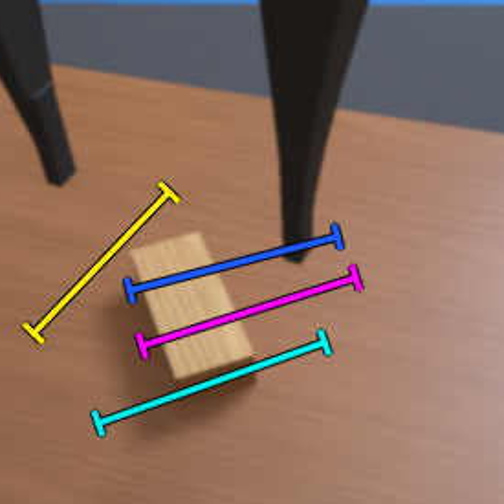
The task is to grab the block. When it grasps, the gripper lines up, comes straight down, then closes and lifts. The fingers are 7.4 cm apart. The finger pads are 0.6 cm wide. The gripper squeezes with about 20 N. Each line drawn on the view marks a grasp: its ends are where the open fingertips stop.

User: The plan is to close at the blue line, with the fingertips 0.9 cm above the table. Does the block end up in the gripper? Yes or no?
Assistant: Yes
